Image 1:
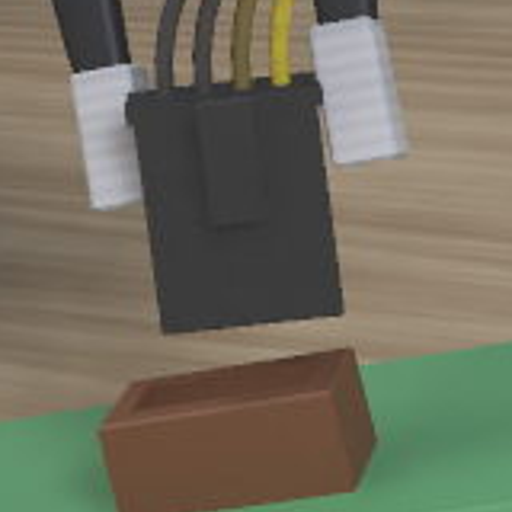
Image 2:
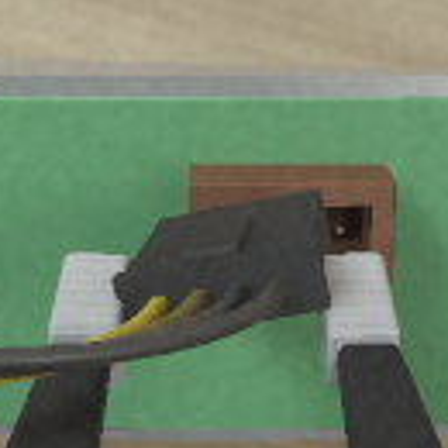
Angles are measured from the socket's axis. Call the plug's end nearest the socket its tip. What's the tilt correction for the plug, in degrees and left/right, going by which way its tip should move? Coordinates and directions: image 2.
7° left

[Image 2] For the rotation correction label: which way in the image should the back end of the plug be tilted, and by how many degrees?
Right, 7°

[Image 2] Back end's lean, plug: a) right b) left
b

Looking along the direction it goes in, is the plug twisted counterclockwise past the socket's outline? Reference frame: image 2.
Yes.

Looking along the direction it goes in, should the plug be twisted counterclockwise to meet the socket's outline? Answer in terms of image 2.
No.

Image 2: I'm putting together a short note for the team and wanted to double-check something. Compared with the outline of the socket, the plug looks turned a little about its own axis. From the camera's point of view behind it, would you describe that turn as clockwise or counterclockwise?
Counterclockwise

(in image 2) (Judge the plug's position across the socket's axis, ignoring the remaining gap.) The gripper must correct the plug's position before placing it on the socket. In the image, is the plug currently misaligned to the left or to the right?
To the left

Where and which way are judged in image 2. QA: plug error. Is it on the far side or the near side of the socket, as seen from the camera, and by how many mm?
Near side, 4 mm

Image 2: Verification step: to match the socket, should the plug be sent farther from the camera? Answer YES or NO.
YES

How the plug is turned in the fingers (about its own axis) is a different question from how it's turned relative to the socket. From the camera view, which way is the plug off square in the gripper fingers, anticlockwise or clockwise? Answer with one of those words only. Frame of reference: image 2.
anticlockwise

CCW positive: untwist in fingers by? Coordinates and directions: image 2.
-13°

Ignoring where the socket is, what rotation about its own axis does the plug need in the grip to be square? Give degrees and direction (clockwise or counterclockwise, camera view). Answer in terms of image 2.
13° clockwise
